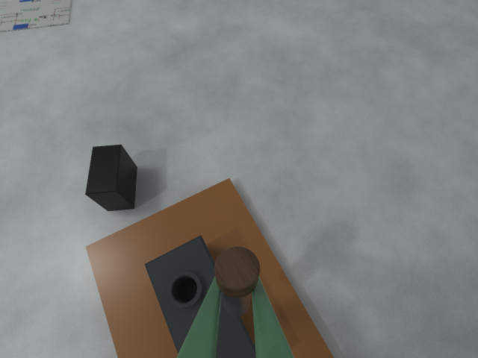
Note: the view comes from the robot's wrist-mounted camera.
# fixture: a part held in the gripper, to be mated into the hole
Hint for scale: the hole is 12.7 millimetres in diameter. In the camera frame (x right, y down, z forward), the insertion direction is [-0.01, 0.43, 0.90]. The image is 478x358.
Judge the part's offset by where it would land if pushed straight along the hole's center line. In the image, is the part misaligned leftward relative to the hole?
No

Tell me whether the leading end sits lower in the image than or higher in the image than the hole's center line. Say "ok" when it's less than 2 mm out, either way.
lower

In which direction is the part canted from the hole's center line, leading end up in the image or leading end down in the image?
down

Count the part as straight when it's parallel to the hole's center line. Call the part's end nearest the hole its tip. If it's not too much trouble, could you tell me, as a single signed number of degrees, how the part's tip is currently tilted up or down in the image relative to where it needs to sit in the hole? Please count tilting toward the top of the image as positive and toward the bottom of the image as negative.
-18°
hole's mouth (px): (184, 289)
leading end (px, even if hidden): (236, 303)
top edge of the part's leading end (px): (236, 292)
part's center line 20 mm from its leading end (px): (236, 287)
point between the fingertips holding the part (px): (237, 277)
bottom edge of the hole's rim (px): (183, 302)
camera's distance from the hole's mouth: 15.0 cm
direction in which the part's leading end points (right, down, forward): [-0.01, 0.69, 0.73]

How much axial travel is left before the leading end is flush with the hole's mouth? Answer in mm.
Unclear when looking along the axis: about 0 to 11 mm. A look from the side would settle it.
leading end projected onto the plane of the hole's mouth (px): (236, 303)
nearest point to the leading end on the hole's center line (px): (181, 288)
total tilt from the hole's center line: 18°
